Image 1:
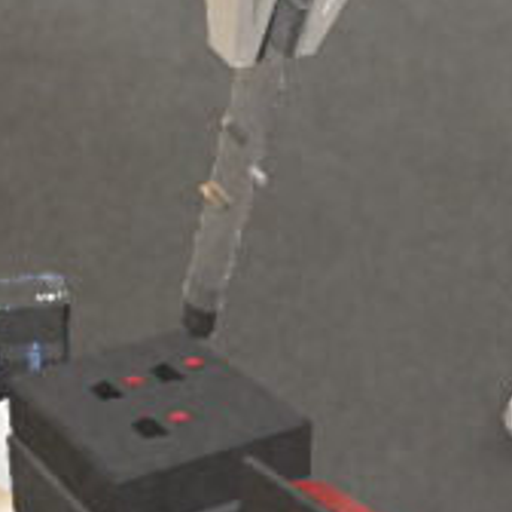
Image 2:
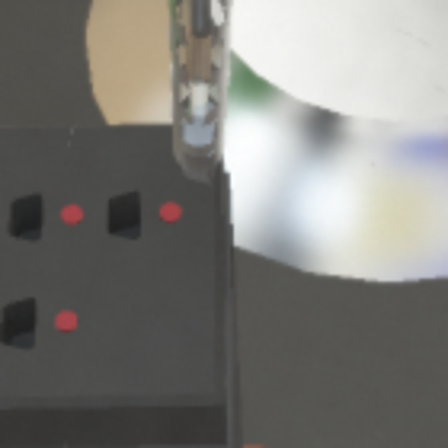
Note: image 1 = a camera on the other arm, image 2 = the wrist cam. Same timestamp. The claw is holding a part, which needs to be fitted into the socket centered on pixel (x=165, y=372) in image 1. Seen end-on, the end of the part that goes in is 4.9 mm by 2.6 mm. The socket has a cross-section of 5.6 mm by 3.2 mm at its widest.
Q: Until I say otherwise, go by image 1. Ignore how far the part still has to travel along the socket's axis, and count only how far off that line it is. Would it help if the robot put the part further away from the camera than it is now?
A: No
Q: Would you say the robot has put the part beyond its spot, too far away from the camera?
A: Yes
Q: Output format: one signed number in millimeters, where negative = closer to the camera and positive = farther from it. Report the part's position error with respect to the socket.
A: 7.3
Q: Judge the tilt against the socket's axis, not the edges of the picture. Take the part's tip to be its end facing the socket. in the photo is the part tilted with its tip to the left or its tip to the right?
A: left
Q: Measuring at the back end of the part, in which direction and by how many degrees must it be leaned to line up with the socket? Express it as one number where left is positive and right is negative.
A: +11°
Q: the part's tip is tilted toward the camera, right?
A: no
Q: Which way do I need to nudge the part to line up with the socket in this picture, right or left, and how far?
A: Left, 4.0 mm
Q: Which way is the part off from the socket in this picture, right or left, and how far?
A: Right, 4.0 mm
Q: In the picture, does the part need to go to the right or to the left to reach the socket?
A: It needs to go to the left.
